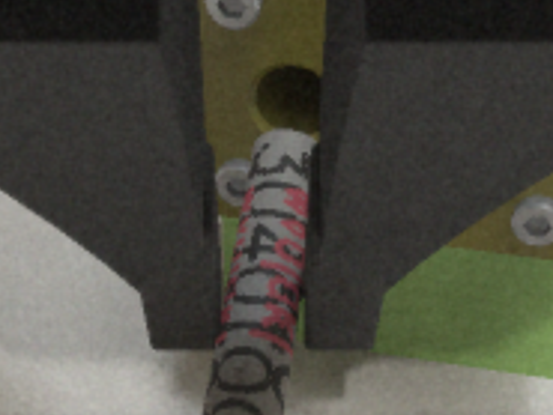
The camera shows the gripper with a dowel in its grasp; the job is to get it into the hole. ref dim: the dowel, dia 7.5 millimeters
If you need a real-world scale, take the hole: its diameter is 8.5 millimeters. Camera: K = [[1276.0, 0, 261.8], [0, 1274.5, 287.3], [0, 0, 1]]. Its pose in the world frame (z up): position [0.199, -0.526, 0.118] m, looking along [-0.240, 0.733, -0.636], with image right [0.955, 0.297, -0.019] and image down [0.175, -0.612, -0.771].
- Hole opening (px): (292, 105)
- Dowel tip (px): (288, 152)
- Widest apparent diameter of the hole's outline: 81 px
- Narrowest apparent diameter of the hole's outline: 67 px
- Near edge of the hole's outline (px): (306, 73)
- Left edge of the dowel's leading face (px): (254, 143)
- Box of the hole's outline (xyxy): [253, 69, 332, 139]
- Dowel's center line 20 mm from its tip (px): (260, 311)
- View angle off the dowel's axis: 52°
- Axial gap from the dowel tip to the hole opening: 2.6 mm
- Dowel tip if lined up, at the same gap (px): (287, 117)
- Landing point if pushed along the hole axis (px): (293, 139)
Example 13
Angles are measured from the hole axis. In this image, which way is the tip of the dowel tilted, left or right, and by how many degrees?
Left, 10 degrees
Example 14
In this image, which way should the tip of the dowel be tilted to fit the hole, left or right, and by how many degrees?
Right, 10 degrees
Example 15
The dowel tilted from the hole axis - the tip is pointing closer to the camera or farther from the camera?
Closer
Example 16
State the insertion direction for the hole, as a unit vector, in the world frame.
[-0.06, 1.00, 0.00]
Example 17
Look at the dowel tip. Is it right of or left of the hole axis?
Right
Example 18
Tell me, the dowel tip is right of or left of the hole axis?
Right
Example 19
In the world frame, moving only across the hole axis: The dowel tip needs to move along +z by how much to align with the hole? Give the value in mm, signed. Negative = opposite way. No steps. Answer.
4.3
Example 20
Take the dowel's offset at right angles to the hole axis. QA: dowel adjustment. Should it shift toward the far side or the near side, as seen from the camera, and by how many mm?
Near side, 4.0 mm
